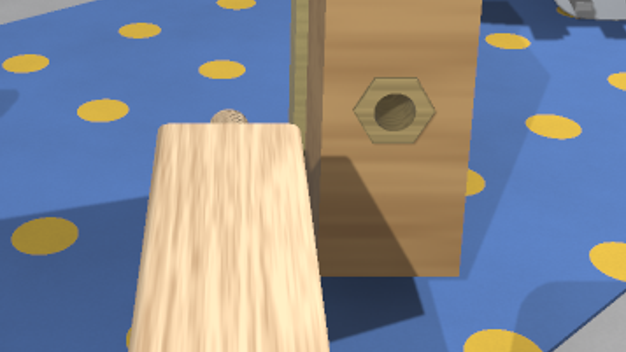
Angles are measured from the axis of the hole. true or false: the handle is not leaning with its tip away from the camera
true

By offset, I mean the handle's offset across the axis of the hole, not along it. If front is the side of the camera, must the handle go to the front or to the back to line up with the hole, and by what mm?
To the back, 7.0 mm.

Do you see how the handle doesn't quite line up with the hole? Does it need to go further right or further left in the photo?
It needs to go further right.

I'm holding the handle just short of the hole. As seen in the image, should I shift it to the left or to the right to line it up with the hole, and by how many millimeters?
To the right, 33.2 mm
